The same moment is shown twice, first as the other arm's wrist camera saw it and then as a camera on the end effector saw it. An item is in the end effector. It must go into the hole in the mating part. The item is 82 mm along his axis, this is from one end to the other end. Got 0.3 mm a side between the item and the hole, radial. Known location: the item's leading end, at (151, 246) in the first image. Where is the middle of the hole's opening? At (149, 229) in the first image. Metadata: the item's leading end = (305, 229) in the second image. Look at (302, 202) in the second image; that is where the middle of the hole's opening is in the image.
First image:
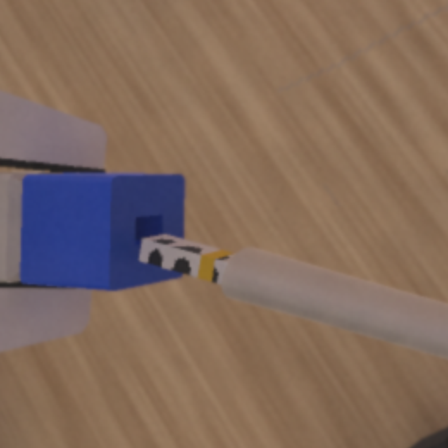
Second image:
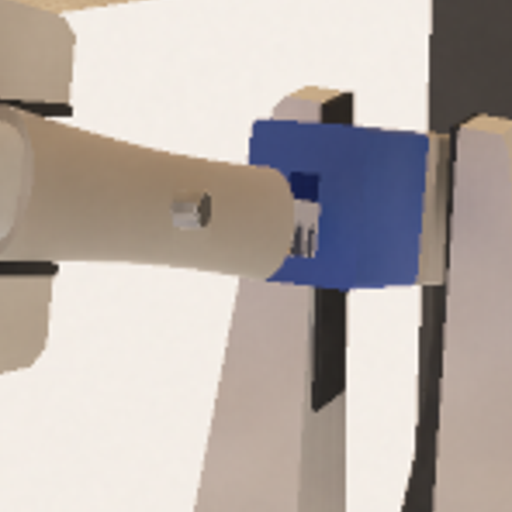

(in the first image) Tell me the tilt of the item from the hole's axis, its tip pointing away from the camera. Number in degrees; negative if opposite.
-5

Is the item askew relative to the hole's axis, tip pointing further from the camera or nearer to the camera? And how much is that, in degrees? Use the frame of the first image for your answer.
5° nearer

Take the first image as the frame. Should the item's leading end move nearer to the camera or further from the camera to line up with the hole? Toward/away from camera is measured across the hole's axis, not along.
further

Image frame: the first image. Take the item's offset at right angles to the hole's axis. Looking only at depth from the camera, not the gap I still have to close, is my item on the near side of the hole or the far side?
It's on the near side.

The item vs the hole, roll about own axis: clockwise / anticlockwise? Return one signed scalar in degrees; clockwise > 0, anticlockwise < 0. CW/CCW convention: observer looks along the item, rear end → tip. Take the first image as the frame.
-1

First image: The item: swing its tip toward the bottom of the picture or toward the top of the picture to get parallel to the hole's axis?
down

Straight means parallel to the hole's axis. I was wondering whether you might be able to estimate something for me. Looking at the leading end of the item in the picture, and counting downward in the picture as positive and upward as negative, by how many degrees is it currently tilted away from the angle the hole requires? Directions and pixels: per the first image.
-11°

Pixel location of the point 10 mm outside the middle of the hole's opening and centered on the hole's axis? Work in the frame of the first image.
(232, 233)

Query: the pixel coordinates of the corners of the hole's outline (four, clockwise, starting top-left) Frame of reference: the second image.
(290, 171), (319, 174), (314, 234), (284, 231)

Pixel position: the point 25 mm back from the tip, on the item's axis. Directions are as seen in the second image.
(194, 213)

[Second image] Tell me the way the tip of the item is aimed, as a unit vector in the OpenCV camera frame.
[0.22, 0.25, 0.94]

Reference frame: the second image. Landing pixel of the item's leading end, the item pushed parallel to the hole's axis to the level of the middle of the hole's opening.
(315, 229)

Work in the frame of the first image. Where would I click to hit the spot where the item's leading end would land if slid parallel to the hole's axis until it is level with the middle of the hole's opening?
(137, 246)
